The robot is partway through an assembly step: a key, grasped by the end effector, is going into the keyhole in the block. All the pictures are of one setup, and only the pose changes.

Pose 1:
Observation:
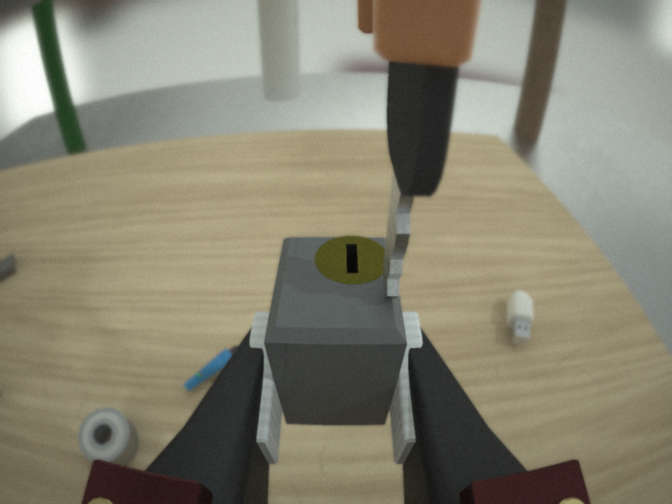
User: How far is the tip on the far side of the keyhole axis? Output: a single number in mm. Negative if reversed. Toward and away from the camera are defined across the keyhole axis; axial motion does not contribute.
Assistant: -8.8
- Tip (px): [389, 293]
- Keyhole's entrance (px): [352, 258]

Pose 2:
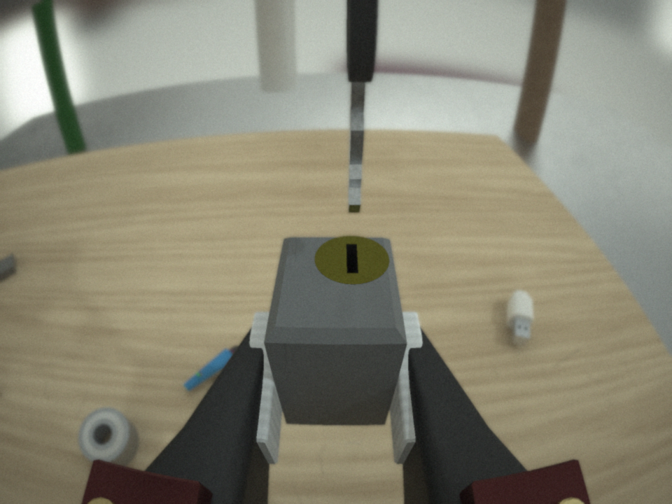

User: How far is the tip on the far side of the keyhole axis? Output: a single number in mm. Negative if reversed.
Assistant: 0.0
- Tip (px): [353, 208]
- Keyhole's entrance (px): [352, 258]

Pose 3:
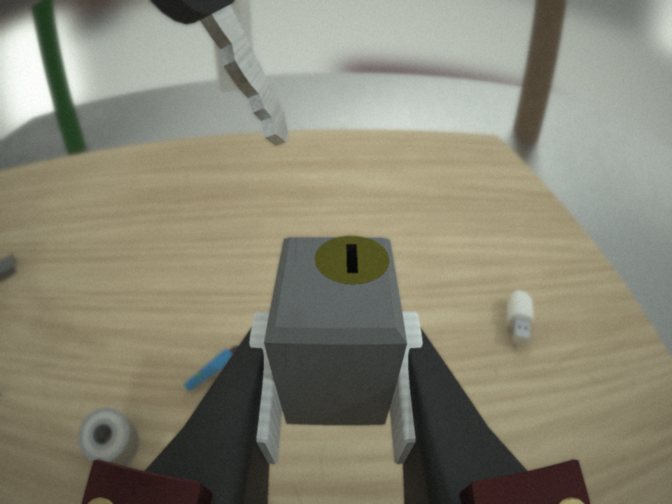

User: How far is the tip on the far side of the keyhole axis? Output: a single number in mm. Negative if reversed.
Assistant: 2.3
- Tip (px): [282, 140]
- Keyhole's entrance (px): [352, 258]

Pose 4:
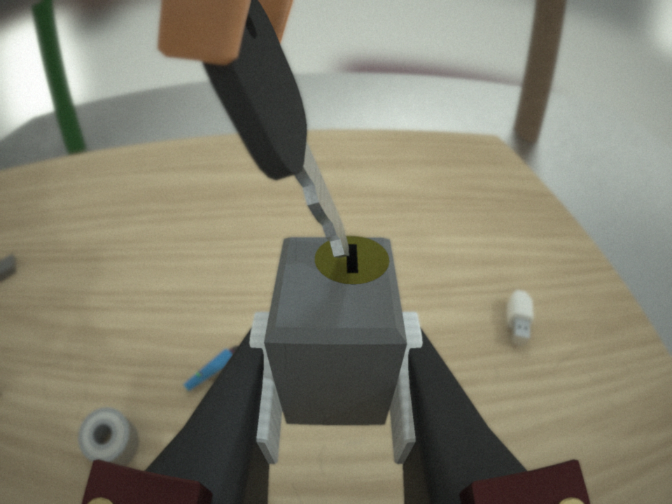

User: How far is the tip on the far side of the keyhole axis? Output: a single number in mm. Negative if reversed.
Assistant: -0.6
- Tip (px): [343, 252]
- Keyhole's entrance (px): [352, 258]

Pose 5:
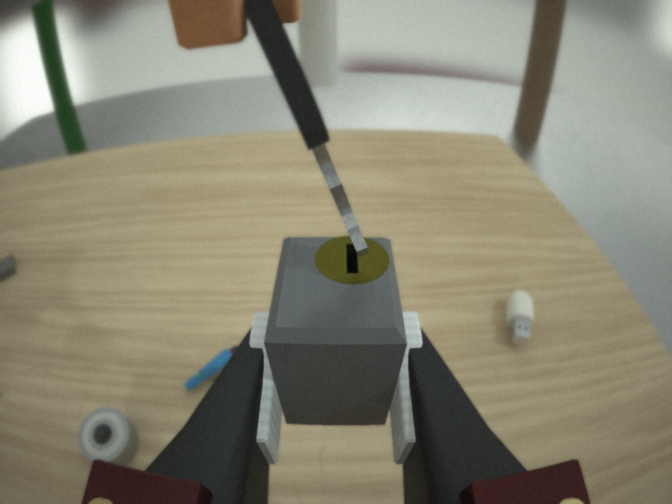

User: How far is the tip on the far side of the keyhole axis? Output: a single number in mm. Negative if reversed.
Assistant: -3.2
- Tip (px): [362, 250]
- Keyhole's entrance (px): [352, 258]

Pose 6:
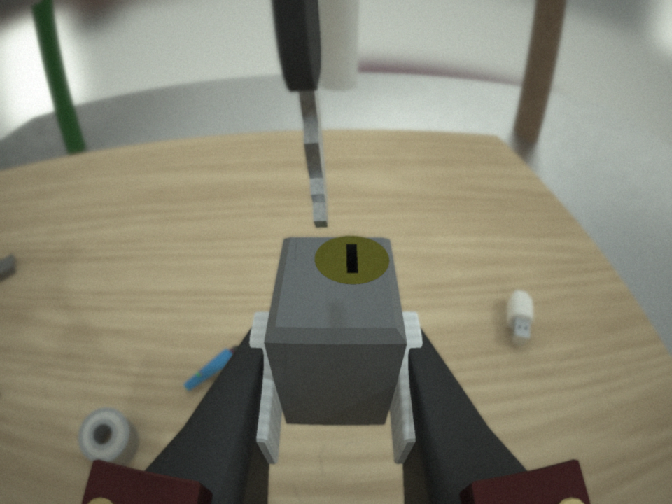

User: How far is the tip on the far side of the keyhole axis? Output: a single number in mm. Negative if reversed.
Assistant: -5.2
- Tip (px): [322, 222]
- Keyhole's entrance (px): [352, 258]

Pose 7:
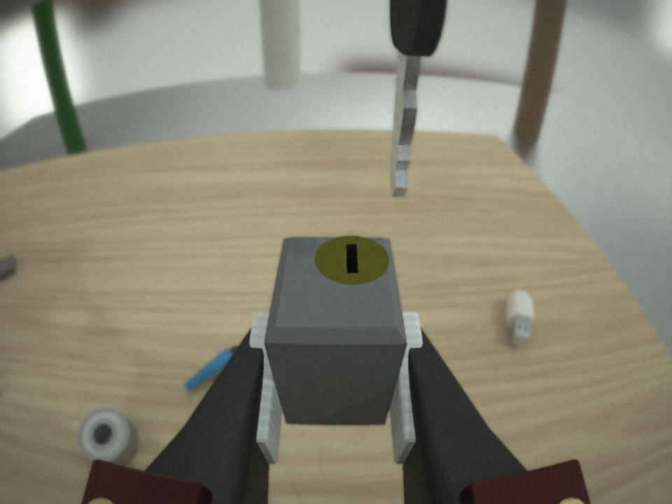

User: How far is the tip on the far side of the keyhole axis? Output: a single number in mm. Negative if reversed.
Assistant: -0.6
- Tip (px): [397, 193]
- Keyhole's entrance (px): [352, 258]

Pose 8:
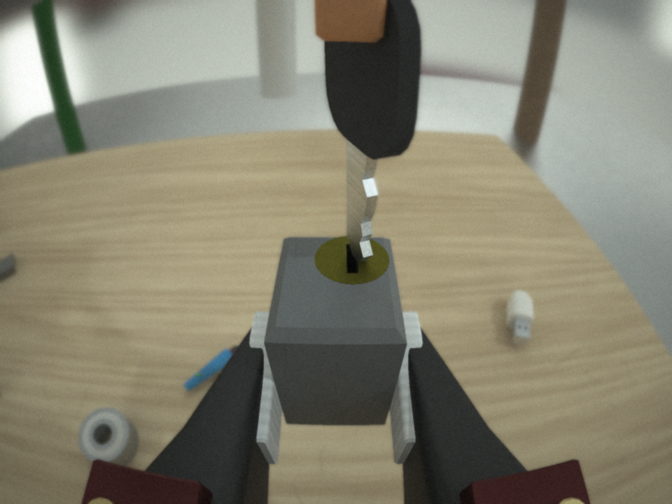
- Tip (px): [359, 257]
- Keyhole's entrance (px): [352, 258]
